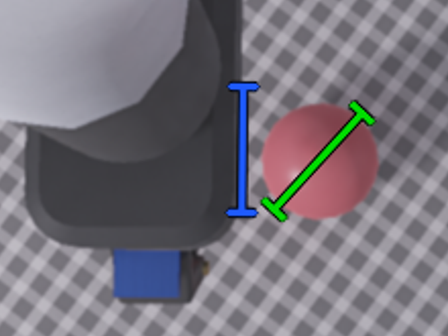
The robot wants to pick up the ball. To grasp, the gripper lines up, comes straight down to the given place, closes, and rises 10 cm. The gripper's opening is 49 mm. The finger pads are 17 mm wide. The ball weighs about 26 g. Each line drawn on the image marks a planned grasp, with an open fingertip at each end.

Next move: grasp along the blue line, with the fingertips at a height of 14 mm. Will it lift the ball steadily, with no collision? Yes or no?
No
